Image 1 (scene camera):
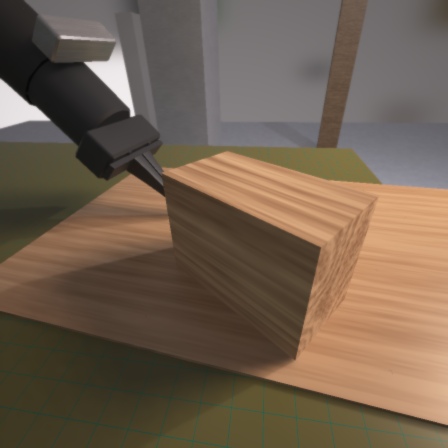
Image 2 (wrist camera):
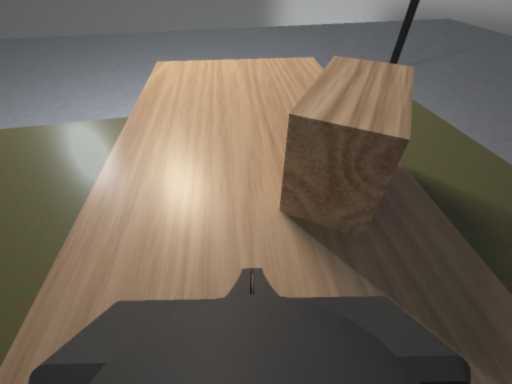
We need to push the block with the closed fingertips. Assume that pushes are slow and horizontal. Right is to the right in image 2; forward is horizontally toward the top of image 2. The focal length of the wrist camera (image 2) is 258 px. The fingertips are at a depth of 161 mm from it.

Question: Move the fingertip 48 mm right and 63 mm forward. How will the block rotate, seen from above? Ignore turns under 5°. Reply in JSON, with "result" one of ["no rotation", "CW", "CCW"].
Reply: {"result": "no rotation"}

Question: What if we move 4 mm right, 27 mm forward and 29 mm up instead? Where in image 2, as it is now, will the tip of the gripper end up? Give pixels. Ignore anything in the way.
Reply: [259, 208]

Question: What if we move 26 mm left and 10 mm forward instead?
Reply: [211, 258]
